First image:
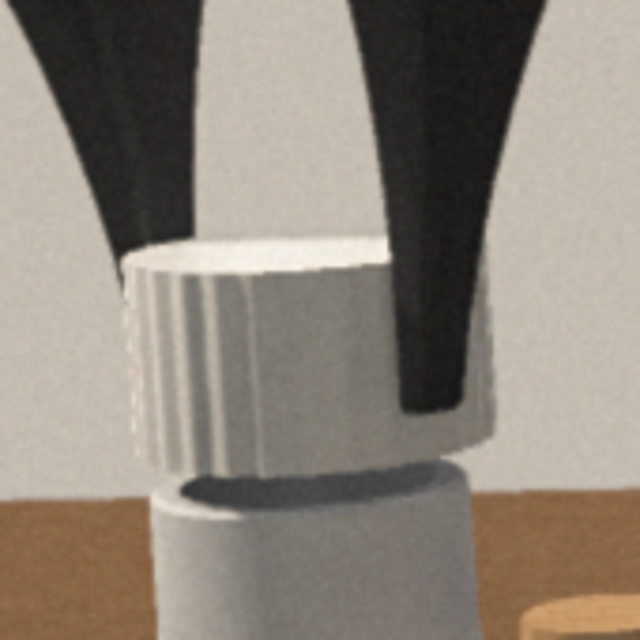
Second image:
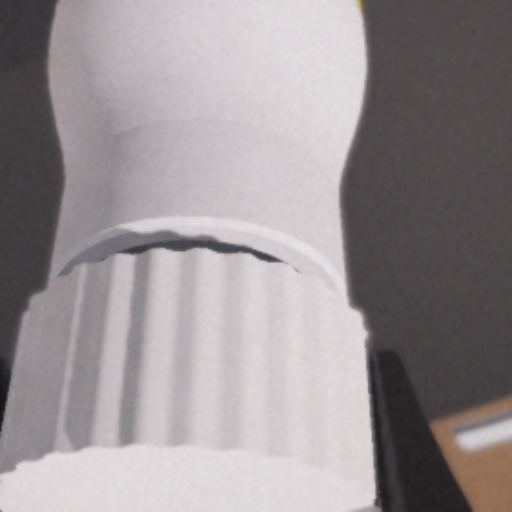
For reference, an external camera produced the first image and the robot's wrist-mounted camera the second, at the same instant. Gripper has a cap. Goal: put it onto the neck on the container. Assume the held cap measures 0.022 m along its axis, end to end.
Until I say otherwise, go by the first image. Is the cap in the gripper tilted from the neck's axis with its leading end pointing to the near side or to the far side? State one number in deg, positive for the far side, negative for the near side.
0.3
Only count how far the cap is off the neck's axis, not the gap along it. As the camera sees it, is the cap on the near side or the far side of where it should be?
the far side
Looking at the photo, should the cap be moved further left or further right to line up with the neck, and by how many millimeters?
Further left, 1 mm
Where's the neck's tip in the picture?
(309, 480)
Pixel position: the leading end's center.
(317, 440)
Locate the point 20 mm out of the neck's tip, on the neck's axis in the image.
(297, 300)
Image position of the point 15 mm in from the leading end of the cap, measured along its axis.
(308, 306)
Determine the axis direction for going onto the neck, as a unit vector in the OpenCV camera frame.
[0.06, 0.99, 0.09]
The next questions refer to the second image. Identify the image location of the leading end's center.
(193, 348)
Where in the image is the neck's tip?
(196, 312)
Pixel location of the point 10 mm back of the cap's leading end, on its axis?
(189, 424)
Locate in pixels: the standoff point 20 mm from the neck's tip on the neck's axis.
(189, 467)
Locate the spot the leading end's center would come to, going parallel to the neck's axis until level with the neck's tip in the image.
(195, 318)
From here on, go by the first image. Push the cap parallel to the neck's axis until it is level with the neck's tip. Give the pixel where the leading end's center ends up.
(319, 478)
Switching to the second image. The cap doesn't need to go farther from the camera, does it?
No, it doesn't.
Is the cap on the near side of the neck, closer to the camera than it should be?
No
